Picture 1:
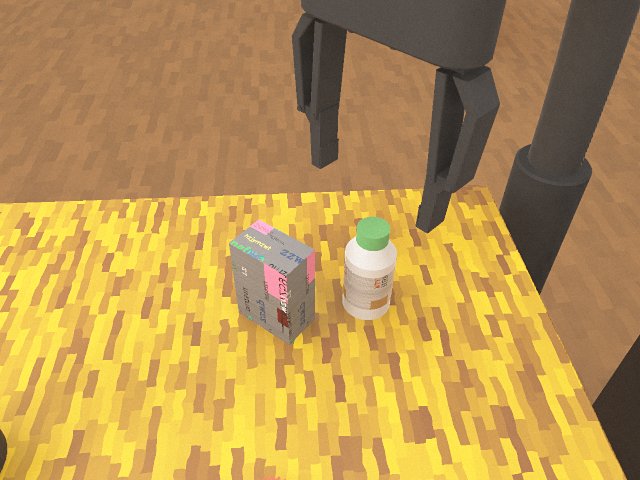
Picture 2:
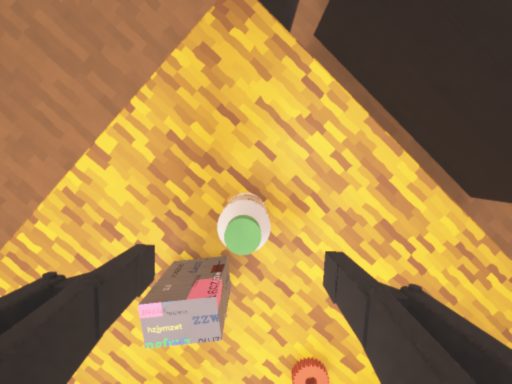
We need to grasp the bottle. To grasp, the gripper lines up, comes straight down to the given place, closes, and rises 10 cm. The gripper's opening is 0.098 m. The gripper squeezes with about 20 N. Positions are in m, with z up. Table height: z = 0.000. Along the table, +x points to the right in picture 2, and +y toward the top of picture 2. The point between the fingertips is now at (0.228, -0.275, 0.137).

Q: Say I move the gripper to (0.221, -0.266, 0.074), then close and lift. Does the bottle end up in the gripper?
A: Yes.

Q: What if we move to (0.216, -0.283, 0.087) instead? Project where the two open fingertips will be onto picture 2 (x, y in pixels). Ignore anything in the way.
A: (163, 247) and (289, 252)

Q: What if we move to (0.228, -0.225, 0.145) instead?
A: (145, 174) and (330, 182)
